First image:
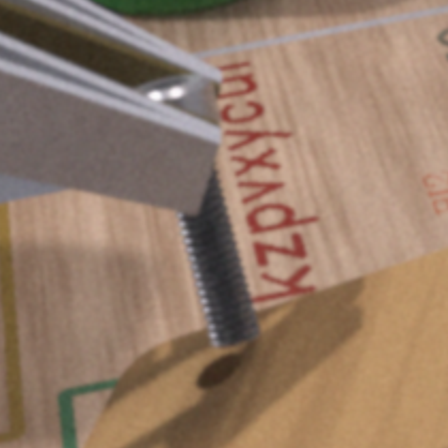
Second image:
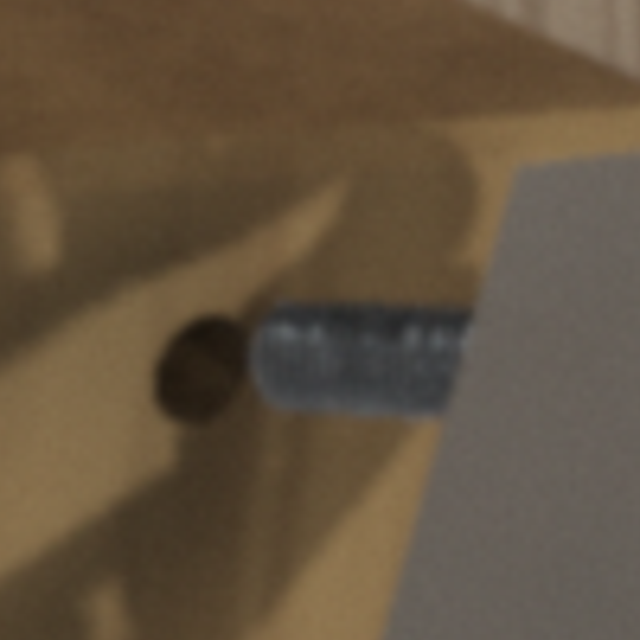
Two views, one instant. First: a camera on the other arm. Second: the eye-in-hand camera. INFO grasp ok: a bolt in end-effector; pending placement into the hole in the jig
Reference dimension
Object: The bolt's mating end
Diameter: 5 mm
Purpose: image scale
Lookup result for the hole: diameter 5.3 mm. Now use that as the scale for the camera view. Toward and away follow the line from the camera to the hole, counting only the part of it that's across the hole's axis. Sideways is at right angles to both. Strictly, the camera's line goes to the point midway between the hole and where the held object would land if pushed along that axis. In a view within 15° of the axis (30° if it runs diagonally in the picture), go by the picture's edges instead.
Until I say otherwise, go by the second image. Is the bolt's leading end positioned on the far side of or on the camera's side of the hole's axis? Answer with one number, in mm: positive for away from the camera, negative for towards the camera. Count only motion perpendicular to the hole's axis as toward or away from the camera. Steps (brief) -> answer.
The second image: tip at (286, 354), hole at (202, 369)
The first image: tip at (236, 338), hole at (218, 370)
Let g be the gap along the axis, d the offset away from the second image's camera, and s the offset downward in the second image
s ≈ -2.5 mm
In the second image it looks 2.9 mm out along the axis: 0.65 g + 0.76 d + 0.01 s = 2.9
In the first image it looks 1.4 mm out along the axis: 0.91 g - 0.39 d - 0.16 s = 1.4
Solving: g = 2.0 mm, d = 2.1 mm
Final answer: 2.1

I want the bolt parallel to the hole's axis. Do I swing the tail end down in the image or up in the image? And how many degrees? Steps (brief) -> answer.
Tip at (286, 354)
10 mm back along its center line: (456, 362)
If it were straight, that would be at (417, 435)
The difference has a component of 82.4 px up in the image
At about 23.89 px/mm, that's 82.4 / 23.89 = 3.4 mm
Its tail end leans asin(3.4 / 10) = 20° that way, so its tip points down in the image
Final answer: Down, 20°
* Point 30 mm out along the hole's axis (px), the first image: (20, 96)
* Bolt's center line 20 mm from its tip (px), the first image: (176, 121)
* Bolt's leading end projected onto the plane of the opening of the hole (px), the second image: (261, 339)
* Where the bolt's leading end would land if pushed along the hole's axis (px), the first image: (247, 355)

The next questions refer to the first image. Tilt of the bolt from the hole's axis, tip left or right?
Left

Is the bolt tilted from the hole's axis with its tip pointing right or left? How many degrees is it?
Left, 19°
